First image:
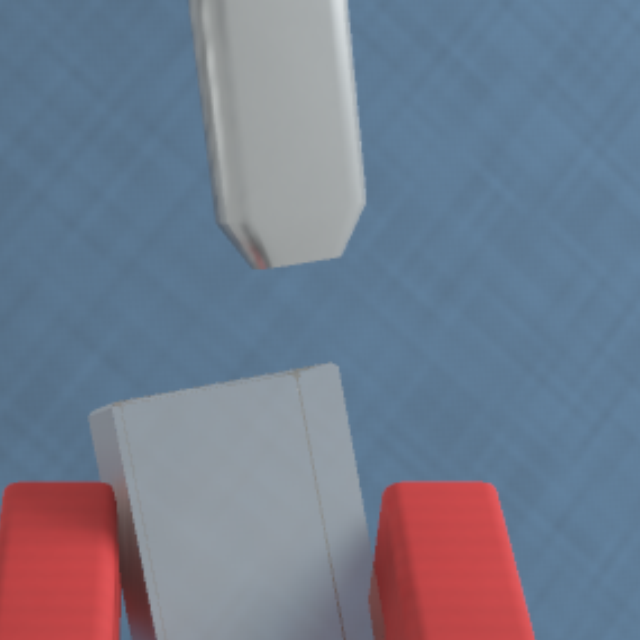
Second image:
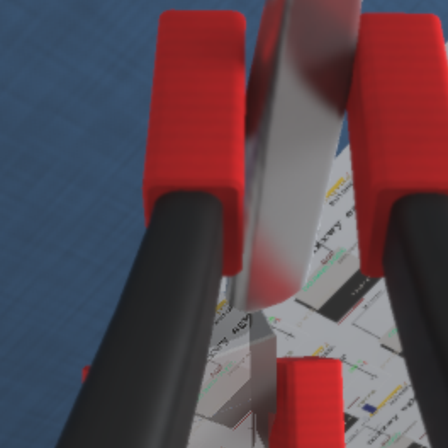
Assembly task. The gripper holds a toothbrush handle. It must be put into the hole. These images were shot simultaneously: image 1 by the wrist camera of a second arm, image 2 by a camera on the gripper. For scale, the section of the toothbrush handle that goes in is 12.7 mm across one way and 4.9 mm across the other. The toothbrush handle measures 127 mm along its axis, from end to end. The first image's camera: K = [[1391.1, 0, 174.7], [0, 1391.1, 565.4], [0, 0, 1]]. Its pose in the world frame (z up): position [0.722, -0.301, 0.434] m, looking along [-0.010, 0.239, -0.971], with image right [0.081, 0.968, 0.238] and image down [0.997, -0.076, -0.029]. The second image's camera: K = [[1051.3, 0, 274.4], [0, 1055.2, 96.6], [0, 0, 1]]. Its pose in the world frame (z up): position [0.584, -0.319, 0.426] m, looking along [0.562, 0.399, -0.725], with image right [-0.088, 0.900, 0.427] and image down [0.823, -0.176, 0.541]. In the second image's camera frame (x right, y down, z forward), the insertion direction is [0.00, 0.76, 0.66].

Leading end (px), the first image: [296, 262]
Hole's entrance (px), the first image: [208, 387]
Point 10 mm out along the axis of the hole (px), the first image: [186, 269]
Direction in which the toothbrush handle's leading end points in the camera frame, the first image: [0.14, 0.95, 0.28]
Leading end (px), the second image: [264, 299]
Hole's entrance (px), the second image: [205, 327]
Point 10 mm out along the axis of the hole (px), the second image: [202, 286]
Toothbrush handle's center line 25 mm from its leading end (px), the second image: [279, 209]
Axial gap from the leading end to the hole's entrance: 8 mm
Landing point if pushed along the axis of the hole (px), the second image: [264, 333]
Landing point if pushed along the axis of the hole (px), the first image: [315, 365]
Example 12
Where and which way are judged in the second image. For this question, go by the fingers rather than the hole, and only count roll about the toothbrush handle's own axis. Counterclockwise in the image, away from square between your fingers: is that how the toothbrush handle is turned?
Yes
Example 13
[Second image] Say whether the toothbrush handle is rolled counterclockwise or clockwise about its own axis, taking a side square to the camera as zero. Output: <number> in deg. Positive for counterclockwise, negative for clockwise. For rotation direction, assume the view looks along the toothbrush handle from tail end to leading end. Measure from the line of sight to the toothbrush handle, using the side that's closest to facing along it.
31
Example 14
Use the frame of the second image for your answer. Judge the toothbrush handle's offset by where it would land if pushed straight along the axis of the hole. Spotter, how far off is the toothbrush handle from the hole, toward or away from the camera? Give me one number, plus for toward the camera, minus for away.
+2 mm
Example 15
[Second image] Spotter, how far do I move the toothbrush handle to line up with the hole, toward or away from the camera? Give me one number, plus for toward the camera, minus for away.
-2 mm
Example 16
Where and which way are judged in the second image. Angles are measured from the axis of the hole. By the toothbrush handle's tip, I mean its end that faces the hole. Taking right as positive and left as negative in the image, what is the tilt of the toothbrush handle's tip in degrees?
-4°
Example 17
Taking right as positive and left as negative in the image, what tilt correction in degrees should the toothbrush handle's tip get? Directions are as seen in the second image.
4°
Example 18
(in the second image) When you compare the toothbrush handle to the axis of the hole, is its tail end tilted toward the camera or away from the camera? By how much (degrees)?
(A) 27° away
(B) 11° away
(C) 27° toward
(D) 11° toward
D
